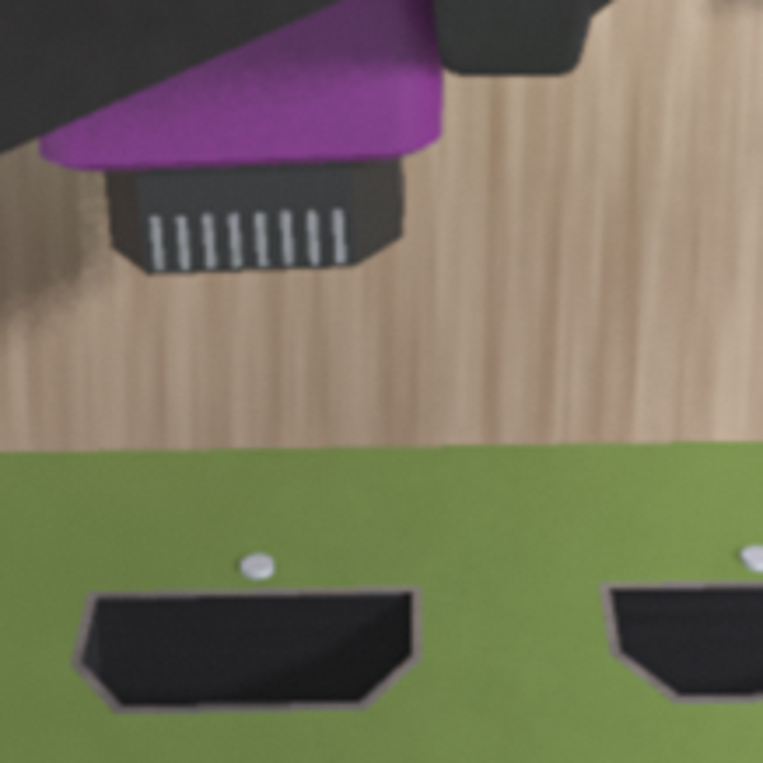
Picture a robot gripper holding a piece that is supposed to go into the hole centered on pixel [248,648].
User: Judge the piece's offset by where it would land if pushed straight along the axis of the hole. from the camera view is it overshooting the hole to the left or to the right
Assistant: to the right
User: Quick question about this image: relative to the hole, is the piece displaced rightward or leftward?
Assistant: It's displaced rightward.
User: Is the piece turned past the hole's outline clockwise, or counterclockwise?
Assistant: clockwise
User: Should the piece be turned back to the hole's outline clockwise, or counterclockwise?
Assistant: counterclockwise
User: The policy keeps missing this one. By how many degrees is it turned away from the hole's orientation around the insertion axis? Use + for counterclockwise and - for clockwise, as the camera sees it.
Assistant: -1.8°
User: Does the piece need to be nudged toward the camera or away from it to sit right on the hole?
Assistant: Toward it
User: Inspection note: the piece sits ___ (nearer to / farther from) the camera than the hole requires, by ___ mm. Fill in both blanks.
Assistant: Farther from, 15.9 mm
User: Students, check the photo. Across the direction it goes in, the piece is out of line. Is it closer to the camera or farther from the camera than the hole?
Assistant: Farther
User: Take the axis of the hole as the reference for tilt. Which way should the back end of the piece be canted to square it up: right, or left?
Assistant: It should be canted right.
